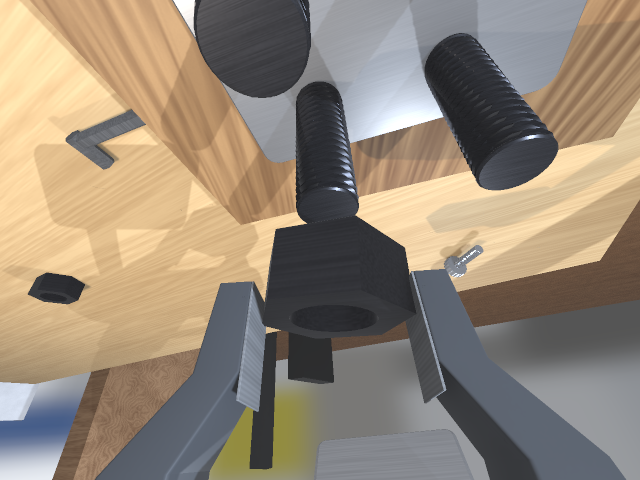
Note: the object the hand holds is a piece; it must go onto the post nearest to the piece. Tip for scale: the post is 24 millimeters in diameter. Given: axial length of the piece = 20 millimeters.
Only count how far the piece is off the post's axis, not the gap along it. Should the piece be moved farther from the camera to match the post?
Yes
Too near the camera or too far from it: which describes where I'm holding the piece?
Too near the camera.
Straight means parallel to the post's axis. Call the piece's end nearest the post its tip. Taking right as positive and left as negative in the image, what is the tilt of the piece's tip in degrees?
3.8°
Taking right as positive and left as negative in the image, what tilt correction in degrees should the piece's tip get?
-3.8°
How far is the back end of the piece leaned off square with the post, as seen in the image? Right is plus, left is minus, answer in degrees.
-3.8°
